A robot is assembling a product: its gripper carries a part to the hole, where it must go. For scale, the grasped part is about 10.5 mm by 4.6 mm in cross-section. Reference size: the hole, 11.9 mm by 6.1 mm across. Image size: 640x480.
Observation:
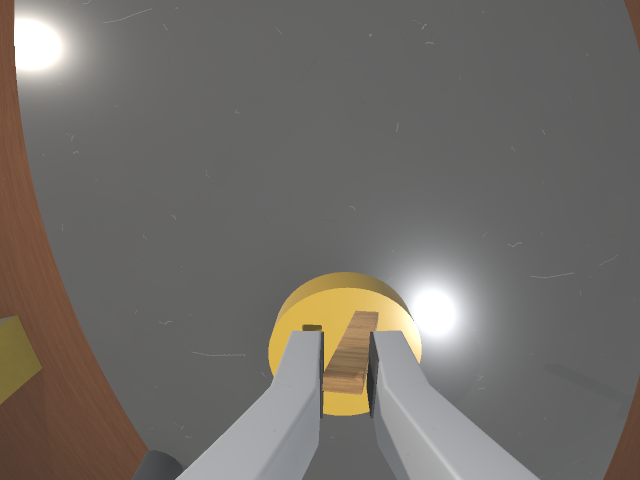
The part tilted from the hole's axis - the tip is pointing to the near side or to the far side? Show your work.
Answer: If it were straight, the part would be seen about 27° from end-on
It's seen about 15° from end-on
Its rear end leans 27 - 15 = 12° to the near side, so its tip points to the far side
=> far side
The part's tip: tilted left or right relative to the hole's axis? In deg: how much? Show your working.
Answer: Tip at (366, 316)
50 mm back along its center line: (352, 356)
If it were straight, that would be at (380, 384)
The difference has a component of 28.7 px left
At about 3.22 px/mm, that's 28.7 / 3.22 = 8.9 mm
Its rear end leans asin(8.9 / 50) = 10° that way, so its tip points right
=> 10° right
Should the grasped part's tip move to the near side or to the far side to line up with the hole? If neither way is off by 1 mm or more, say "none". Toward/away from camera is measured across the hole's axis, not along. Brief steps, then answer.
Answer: Tip at (366, 316), hole at (312, 329)
Gap along the axis ≈ 49.4 mm
Pushed straight in, it lands at (358, 278)
Its miss has a component of 49.8 px to the near side
Scale that way ≈ 1.54 px/mm
Offset = 49.8 / 1.54 = 32.3 mm
=> far side
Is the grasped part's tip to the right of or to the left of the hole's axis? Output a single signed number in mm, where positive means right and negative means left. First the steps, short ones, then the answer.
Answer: Tip at (366, 316), hole at (312, 329)
Gap along the axis ≈ 49.4 mm
Pushed straight in, it lands at (358, 278)
Its miss has a component of 47.7 px right
Scale that way ≈ 1.7 px/mm
Offset = 47.7 / 1.7 = 28.1 mm
=> 28.1
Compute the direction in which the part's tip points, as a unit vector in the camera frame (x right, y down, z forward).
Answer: [0.21, -0.04, 0.98]
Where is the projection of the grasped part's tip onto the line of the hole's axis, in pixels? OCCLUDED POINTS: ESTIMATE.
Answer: (306, 376)
